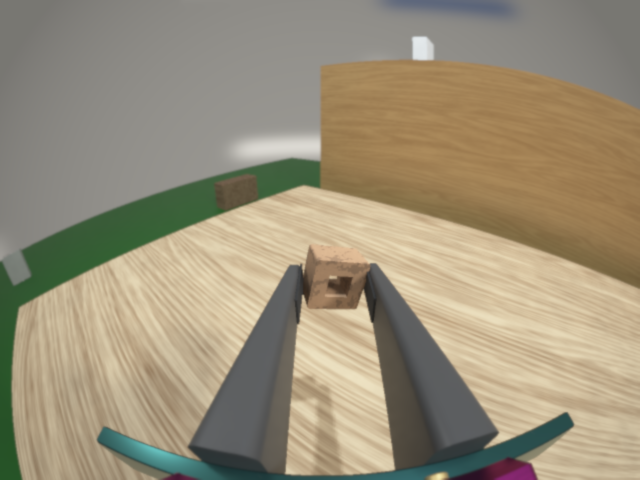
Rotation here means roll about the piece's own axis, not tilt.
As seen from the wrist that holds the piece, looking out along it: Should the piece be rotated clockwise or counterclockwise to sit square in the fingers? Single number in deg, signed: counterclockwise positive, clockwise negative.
+13
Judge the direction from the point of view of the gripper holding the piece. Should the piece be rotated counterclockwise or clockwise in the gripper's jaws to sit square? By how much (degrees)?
13° counterclockwise
